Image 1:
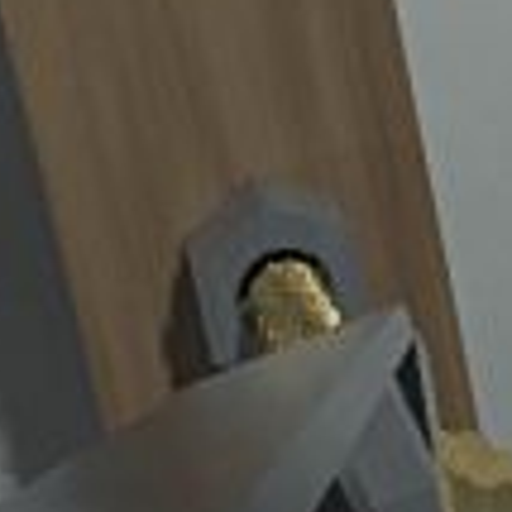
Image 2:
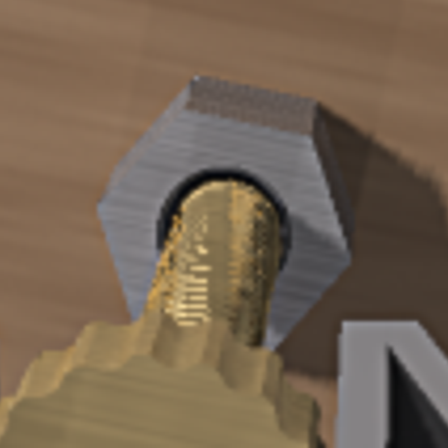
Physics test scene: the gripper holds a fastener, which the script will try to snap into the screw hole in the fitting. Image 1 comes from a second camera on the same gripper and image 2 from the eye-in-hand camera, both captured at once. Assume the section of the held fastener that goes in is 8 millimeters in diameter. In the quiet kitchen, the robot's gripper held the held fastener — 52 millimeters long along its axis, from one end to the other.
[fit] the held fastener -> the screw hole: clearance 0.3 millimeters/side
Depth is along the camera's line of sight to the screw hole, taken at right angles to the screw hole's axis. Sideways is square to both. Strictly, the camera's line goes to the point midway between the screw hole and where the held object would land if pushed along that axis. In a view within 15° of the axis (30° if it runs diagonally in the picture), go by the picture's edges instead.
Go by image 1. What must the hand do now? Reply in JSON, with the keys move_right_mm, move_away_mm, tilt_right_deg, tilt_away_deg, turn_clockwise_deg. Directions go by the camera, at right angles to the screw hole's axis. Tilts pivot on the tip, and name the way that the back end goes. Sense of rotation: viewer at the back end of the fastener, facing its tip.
{"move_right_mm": 0.0, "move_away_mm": -0.3, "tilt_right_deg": 0, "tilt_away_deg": 0, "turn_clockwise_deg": 0}
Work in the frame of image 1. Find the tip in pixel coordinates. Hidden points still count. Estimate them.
(285, 298)
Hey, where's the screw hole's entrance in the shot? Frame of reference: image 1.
(284, 295)
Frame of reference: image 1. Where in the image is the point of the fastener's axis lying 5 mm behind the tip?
(295, 318)
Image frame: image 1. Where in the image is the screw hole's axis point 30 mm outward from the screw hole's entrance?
(353, 444)
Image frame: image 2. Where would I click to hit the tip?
(227, 235)
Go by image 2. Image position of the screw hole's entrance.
(223, 234)
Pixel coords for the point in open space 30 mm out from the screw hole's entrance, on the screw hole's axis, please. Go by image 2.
(183, 389)
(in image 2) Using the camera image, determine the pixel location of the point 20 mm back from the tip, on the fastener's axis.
(202, 330)
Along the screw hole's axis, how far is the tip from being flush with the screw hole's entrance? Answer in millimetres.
0.2 mm
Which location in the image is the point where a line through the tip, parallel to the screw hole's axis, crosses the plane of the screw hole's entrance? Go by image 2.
(227, 234)
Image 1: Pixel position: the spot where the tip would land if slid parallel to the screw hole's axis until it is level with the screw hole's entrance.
(285, 297)
